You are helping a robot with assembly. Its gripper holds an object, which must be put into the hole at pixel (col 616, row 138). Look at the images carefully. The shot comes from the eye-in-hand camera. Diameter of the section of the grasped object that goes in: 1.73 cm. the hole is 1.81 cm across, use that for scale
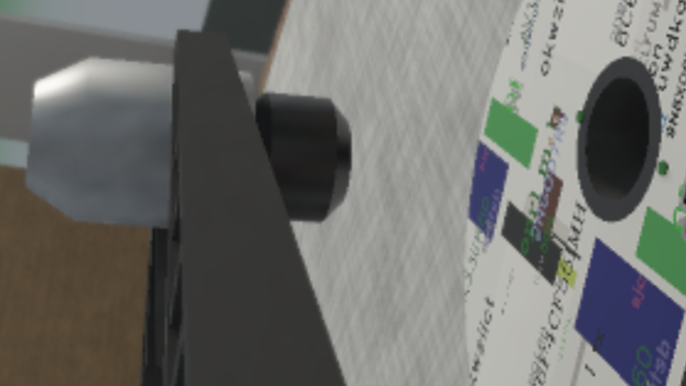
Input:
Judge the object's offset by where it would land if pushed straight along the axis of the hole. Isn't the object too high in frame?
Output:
No
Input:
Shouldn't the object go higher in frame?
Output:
Yes
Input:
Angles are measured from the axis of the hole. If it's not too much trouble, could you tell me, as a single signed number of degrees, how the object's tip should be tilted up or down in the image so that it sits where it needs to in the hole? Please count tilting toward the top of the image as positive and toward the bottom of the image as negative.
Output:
-3.8°
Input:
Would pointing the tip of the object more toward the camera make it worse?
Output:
Yes
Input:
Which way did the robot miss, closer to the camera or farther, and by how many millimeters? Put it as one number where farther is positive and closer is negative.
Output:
-1.6 mm
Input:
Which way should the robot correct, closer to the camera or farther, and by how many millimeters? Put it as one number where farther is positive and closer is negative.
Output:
+1.6 mm
